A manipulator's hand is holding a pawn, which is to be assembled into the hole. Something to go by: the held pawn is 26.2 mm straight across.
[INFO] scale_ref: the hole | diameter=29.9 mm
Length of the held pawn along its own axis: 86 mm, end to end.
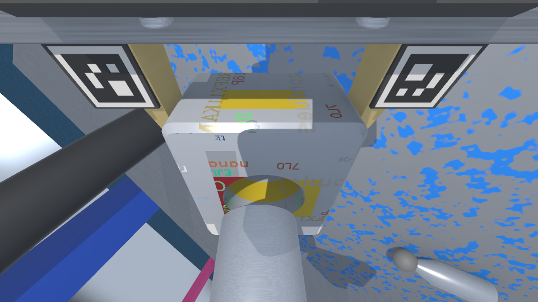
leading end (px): (259, 222)
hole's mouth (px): (264, 200)
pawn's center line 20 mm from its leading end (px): (258, 289)
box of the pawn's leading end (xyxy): [223, 204, 294, 236]
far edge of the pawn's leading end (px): (259, 236)
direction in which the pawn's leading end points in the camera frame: [-0.01, -0.71, 0.71]
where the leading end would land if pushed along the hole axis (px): (259, 205)

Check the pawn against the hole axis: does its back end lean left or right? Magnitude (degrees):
right, 1 degree

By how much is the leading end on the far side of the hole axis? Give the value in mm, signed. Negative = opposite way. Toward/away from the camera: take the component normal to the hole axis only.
3.9

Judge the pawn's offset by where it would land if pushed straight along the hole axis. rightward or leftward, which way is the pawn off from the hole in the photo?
leftward

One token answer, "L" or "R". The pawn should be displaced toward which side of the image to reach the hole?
R
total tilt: 1 degree
